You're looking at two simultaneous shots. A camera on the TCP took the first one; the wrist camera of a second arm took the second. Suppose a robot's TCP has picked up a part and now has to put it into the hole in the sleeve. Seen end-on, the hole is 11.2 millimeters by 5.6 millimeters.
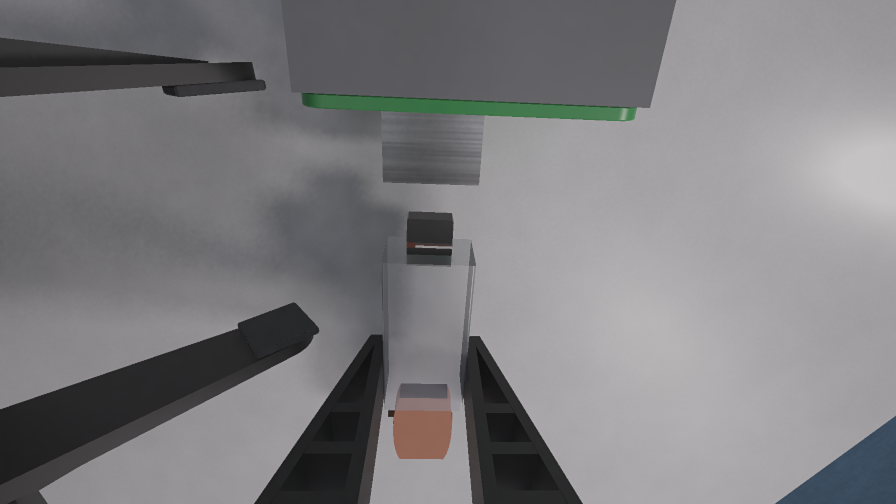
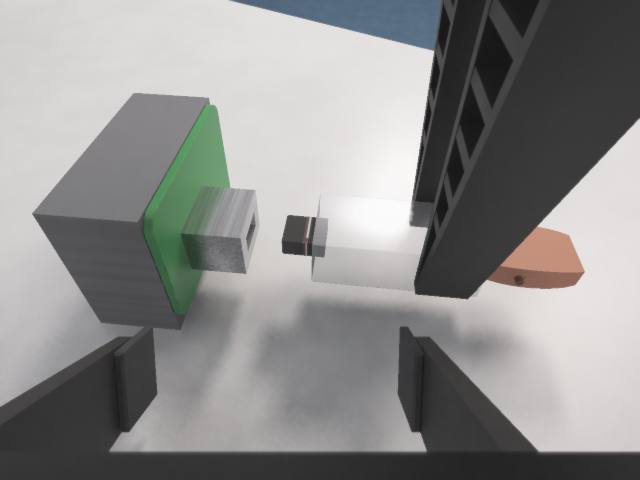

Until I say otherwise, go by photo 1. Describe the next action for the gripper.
It's lined up and straight, so slide it straight in.
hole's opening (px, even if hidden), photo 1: (431, 174)
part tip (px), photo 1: (430, 215)
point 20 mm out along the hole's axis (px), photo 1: (429, 254)
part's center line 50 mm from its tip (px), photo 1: (424, 378)
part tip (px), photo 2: (284, 233)
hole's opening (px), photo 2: (251, 231)
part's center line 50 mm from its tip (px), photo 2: (460, 249)
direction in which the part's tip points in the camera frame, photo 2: [-0.99, -0.09, 0.05]
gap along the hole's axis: 9.8 mm
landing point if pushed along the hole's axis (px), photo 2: (251, 231)
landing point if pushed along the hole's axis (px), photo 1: (431, 174)

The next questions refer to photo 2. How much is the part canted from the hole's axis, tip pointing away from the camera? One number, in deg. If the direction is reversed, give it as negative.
0
